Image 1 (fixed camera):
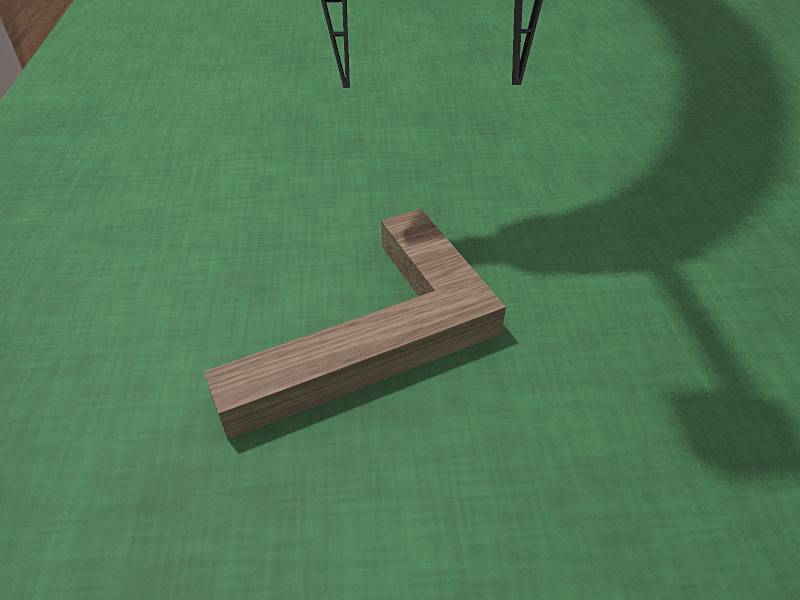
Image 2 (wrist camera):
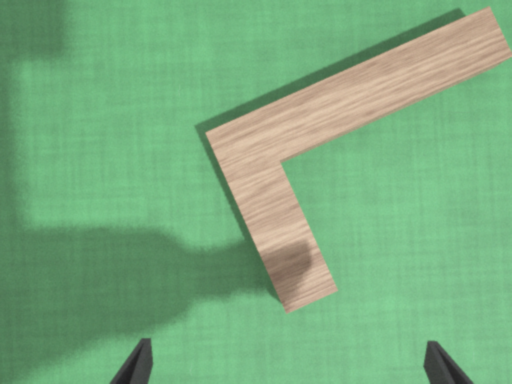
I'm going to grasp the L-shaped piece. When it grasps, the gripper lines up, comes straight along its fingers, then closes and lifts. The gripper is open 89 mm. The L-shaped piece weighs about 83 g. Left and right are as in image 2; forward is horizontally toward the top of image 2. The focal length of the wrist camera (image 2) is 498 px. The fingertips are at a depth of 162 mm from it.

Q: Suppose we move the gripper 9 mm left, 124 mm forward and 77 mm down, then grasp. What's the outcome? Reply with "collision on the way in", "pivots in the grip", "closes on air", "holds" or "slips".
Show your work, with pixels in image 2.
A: Open fingertips: [169, 52] and [351, 53]
Their height above the table: 30 mm
Way in: clear.
Between the pads: nothing. They close 14 mm to the side of it.
Answer: closes on air

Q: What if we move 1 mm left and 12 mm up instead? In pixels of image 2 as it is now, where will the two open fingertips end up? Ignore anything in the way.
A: [139, 361] and [433, 364]
